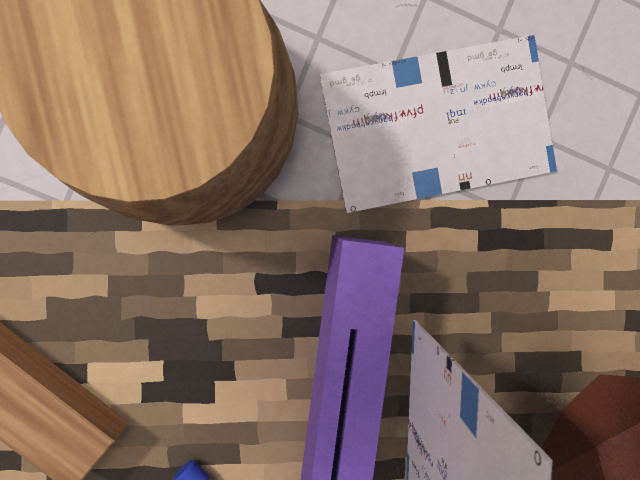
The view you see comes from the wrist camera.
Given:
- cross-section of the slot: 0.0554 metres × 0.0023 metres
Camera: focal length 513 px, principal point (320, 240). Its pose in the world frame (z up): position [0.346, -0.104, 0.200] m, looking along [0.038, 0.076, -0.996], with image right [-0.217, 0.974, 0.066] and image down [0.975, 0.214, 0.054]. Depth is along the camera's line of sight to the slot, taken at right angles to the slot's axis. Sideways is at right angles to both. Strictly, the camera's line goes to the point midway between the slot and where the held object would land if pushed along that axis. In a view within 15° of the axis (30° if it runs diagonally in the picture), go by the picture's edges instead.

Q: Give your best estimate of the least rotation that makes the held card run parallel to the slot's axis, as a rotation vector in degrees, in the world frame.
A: [0, -2, 0]
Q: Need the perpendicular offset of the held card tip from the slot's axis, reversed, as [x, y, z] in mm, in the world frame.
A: [8.6, -20.2, 0.0]
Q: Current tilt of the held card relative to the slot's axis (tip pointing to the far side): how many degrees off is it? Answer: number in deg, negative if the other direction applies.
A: -2
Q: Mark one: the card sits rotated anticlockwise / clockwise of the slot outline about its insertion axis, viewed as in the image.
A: anticlockwise
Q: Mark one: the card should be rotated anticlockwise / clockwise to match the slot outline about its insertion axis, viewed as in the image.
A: clockwise
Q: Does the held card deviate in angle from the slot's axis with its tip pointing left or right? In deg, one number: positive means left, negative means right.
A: -1
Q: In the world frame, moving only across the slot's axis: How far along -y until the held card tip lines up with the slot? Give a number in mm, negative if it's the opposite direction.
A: 20.2
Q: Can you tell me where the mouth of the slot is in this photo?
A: (343, 413)
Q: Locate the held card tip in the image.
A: (410, 402)
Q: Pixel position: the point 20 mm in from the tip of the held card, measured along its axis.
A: (427, 431)
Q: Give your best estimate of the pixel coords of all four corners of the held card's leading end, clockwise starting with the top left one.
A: (412, 324), (415, 324), (408, 478), (406, 478)
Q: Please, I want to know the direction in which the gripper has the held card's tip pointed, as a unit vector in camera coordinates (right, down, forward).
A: [-0.06, -0.09, 0.99]
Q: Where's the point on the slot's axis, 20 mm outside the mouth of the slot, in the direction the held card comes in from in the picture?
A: (350, 440)
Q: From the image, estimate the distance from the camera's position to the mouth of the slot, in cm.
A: 17.6 cm
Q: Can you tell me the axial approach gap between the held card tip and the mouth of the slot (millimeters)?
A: 2.7
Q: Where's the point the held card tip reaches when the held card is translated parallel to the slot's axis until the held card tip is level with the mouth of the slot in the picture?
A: (408, 399)
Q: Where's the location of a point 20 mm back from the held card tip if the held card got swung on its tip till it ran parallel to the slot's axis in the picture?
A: (427, 428)
